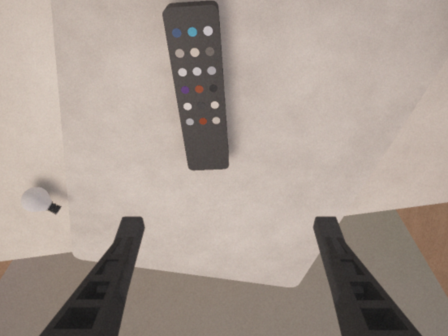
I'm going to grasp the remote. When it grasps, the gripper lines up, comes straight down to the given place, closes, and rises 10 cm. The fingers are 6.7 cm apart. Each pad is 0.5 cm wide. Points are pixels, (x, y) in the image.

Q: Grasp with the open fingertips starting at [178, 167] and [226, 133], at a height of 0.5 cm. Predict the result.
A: A finger hits the remote on the way in.
